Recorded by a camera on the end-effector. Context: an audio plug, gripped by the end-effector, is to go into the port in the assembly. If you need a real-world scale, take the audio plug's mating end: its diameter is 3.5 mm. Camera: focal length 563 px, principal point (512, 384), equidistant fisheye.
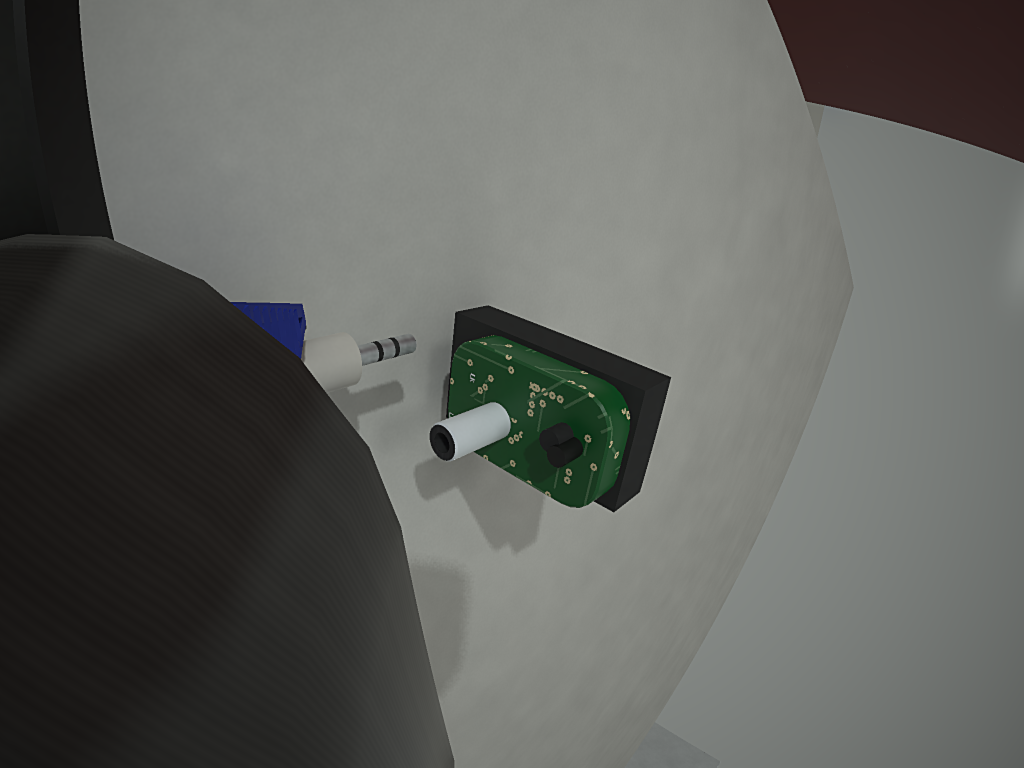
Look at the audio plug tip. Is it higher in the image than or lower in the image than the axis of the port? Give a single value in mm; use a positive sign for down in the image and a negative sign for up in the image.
-19
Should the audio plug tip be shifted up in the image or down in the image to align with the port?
down
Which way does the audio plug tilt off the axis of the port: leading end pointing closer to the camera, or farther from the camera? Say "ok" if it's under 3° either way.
ok
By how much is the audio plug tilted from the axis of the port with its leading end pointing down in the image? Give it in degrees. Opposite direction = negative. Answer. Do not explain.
0
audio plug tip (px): (412, 342)
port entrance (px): (442, 442)
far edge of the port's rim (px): (435, 444)
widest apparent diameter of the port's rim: 22 px
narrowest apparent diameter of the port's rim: 13 px
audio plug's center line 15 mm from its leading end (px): (341, 360)
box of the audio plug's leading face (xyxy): [408, 336, 416, 349]
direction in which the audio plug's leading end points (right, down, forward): [0.66, -0.23, 0.72]
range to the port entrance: 10.5 cm
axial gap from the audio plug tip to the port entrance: 2 mm
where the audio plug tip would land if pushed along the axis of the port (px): (421, 340)
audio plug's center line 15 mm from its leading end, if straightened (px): (341, 360)
